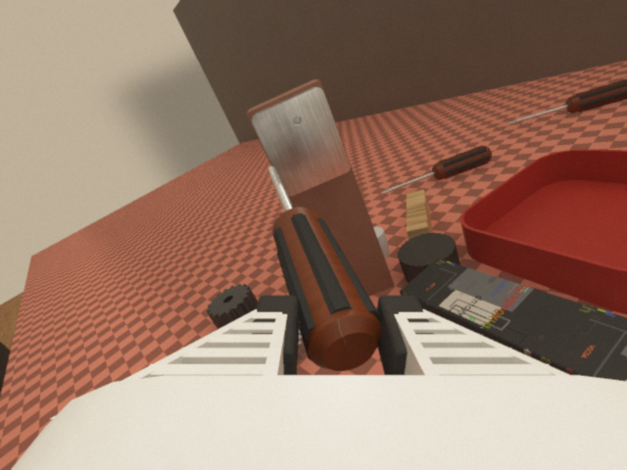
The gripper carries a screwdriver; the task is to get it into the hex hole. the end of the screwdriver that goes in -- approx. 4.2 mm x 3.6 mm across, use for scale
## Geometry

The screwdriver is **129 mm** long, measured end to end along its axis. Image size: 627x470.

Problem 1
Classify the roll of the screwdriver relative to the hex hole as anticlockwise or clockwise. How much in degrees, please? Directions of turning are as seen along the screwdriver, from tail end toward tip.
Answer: Unclear from this view: somewhere between 40 degrees clockwise and 7 degrees clockwise. A closer look or another angle would help.

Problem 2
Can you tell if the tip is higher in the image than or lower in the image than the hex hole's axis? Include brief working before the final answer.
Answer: Tip at x=271, y=169, hex hole at x=297, y=120
Gap along the axis ≈ 16.9 mm
Pushed straight in, it lands at x=271, y=162
Its miss has a component of 41.3 px toward the bottom of the picture
Scale that way ≈ 1.71 px/mm
Offset = 41.3 / 1.71 = 24.2 mm
So: lower

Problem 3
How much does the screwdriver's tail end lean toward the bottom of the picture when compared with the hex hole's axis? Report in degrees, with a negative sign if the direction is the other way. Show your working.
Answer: Tip at x=271, y=169
50 mm back along its center line: x=288, y=209
If it were straight, that would be at x=270, y=196
The difference has a component of 13.8 px toward the bottom of the picture
At about 2.17 px/mm, that's 13.8 / 2.17 = 6.4 mm
Its tail end leans asin(6.4 / 50) = 7° that way, so its tip points toward the top of the picture
So: 7

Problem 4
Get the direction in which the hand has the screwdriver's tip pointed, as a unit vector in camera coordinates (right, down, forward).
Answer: [-0.26, -0.52, 0.82]

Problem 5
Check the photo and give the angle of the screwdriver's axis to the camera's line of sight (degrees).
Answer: 22 degrees

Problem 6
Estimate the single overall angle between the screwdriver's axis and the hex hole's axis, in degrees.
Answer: 11 degrees
